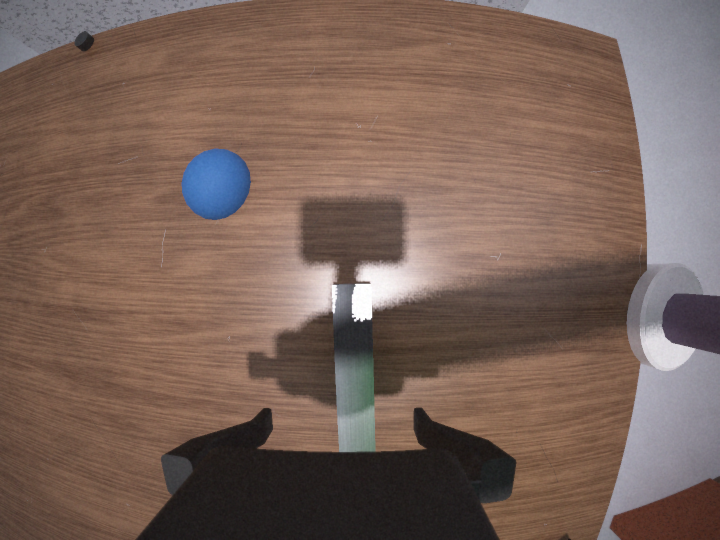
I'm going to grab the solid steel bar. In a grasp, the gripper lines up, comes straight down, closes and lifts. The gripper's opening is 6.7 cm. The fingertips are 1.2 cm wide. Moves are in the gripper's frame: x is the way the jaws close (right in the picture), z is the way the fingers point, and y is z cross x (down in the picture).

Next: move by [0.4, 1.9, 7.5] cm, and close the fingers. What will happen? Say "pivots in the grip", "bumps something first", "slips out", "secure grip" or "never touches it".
secure grip
